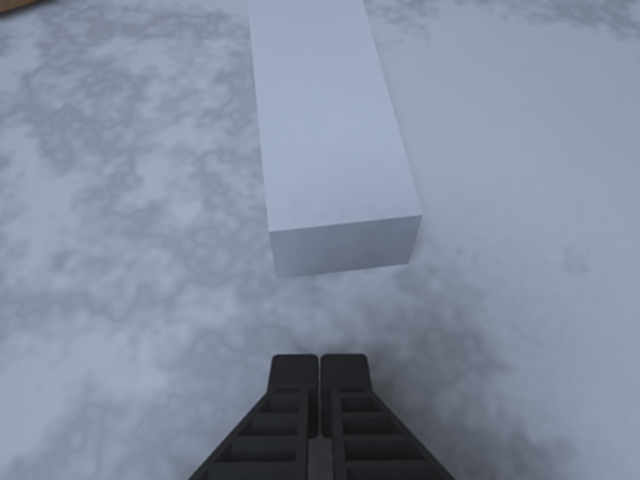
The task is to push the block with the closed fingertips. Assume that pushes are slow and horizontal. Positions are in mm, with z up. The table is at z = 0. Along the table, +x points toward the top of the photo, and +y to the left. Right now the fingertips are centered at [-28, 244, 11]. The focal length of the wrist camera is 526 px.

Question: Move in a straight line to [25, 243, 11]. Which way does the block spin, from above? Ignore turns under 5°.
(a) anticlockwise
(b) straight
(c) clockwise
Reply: b
